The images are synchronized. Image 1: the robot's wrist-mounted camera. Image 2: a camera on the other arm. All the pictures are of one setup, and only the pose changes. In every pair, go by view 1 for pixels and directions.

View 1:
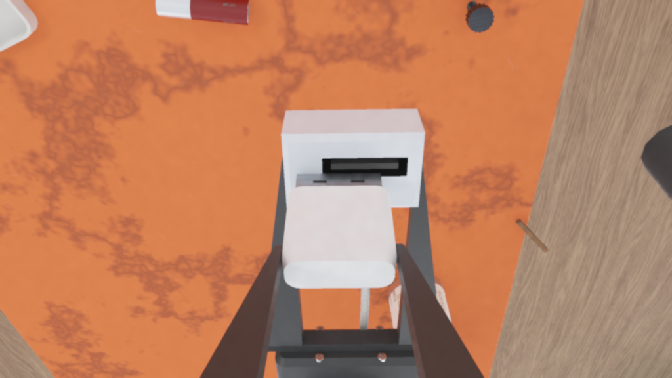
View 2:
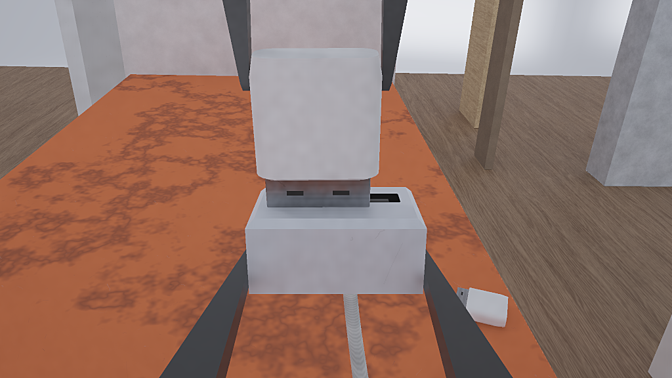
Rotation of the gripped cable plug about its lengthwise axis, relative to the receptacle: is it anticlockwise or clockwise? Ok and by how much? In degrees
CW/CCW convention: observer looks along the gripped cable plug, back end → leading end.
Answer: 0°
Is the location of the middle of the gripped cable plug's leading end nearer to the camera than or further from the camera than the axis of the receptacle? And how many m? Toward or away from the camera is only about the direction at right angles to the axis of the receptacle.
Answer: 0.0049 m further
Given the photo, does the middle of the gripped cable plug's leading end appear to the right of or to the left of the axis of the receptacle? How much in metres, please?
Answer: 0.0101 m left
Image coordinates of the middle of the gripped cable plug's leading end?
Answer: (338, 181)
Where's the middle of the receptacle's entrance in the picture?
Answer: (364, 167)
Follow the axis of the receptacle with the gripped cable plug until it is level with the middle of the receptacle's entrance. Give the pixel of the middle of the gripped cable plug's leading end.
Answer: (338, 180)
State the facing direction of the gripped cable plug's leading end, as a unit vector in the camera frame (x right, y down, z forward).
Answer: [0.00, -0.65, 0.76]

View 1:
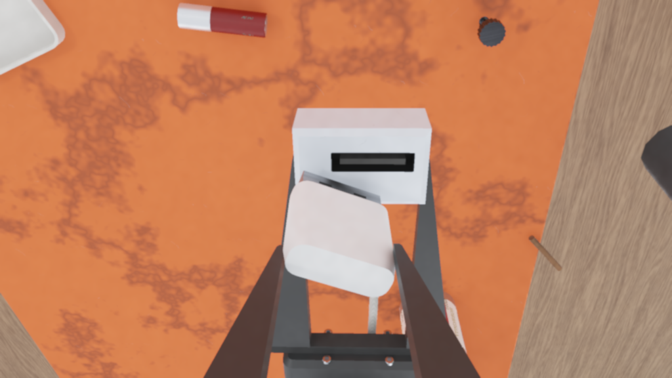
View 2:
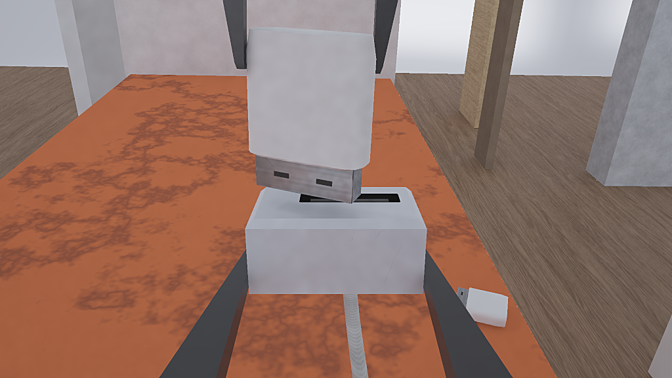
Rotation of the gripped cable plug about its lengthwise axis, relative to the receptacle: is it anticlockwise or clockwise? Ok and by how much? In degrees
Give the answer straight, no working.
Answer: 22° clockwise
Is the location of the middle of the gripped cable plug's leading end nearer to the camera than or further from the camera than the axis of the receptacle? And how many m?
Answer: 0.0092 m further
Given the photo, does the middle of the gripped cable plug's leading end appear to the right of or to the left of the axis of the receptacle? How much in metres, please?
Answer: 0.0130 m left
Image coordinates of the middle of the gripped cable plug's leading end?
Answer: (338, 190)
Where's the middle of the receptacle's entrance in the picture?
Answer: (372, 162)
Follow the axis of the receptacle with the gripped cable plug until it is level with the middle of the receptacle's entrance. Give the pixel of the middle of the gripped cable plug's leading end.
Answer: (339, 183)
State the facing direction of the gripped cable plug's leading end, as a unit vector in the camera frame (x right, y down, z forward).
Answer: [0.00, -0.54, 0.84]

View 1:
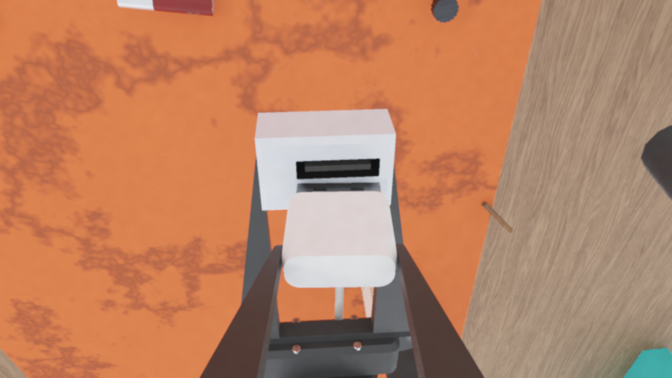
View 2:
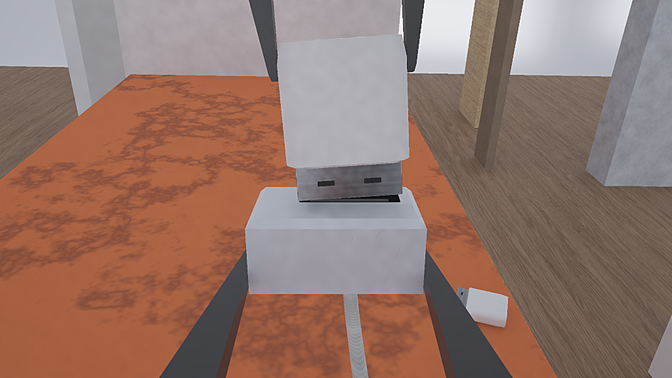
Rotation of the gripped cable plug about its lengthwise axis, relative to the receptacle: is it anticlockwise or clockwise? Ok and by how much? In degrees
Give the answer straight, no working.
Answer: 1° anticlockwise
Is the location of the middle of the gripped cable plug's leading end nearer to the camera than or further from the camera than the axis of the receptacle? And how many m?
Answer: 0.0074 m further
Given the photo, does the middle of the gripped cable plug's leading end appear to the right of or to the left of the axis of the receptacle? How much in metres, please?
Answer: 0.0010 m left
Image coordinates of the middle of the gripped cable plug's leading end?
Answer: (338, 190)
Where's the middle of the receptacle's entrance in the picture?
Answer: (338, 168)
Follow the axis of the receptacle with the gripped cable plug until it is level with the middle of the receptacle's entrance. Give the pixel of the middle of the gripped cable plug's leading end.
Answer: (337, 185)
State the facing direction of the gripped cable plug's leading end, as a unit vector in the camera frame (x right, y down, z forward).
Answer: [0.00, -0.54, 0.84]

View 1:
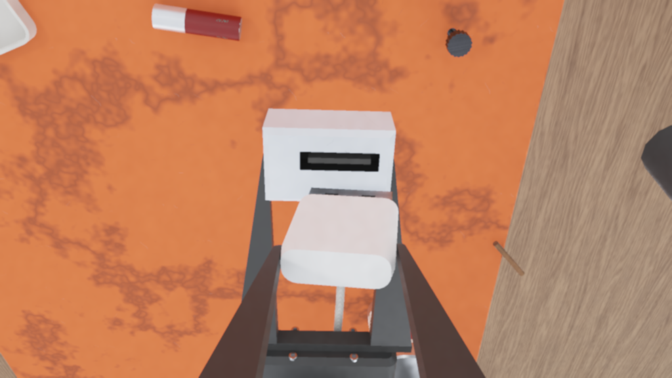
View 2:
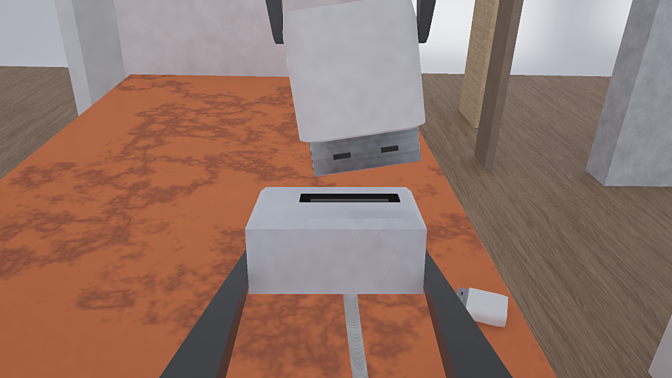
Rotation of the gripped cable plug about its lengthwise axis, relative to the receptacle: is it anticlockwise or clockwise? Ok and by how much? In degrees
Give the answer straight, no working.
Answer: 3° anticlockwise
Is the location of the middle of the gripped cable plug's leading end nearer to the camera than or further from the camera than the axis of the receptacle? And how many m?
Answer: 0.0092 m further
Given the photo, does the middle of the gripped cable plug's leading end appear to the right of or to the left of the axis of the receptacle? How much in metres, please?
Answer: 0.0040 m right
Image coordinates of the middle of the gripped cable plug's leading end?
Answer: (351, 197)
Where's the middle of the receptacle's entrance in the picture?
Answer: (339, 161)
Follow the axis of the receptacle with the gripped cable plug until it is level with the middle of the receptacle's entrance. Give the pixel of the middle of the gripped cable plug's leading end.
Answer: (350, 181)
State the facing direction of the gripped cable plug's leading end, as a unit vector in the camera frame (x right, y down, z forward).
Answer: [0.13, -0.46, 0.88]

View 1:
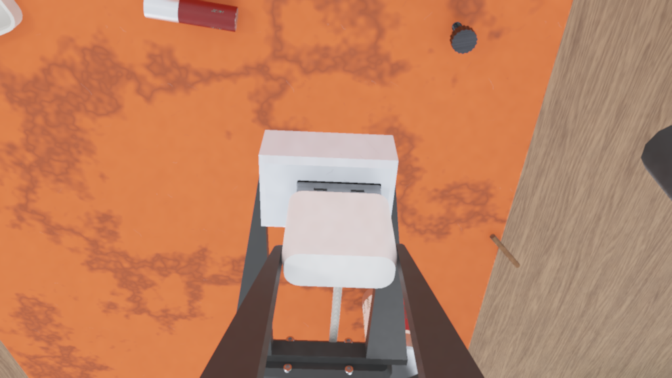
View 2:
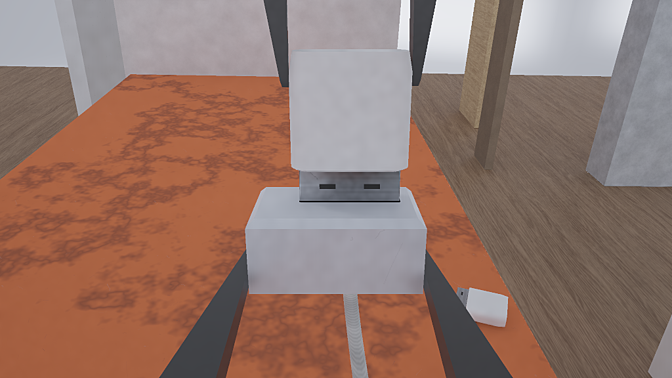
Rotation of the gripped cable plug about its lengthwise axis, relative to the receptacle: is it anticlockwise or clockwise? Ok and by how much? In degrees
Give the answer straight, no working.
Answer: 0°
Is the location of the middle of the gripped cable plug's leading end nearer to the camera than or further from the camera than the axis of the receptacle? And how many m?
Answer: 0.0002 m further
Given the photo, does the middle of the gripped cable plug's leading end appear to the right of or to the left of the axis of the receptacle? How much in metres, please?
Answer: 0.0001 m left
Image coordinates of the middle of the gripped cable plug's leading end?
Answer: (338, 191)
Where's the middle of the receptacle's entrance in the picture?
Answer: (338, 191)
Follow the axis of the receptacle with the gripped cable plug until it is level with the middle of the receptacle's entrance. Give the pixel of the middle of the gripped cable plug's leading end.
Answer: (338, 191)
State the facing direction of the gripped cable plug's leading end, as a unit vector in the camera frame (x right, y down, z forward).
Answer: [0.00, -0.53, 0.85]

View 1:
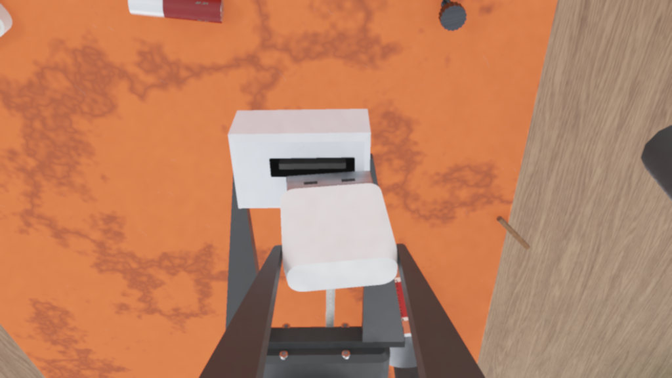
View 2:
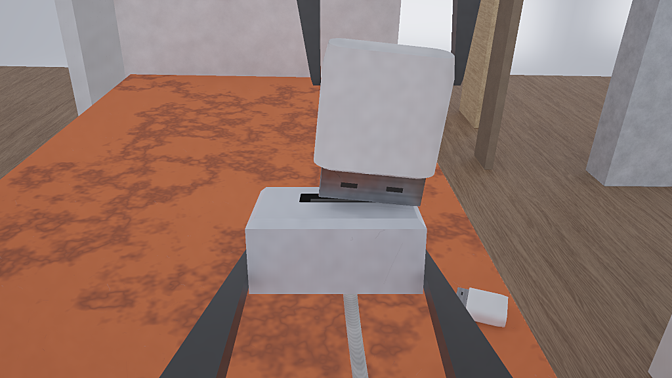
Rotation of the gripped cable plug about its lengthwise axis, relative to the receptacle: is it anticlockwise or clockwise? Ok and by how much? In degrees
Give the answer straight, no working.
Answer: 0°
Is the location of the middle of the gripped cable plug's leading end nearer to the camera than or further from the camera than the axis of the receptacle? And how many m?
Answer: 0.0043 m further
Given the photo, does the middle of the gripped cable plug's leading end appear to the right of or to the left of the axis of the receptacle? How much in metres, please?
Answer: 0.0062 m right
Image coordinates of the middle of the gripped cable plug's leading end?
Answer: (328, 180)
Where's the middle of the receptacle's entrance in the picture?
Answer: (312, 167)
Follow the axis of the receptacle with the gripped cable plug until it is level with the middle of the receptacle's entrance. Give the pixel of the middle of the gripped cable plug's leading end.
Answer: (328, 177)
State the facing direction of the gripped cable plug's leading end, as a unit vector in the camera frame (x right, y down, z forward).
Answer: [-0.11, -0.65, 0.76]
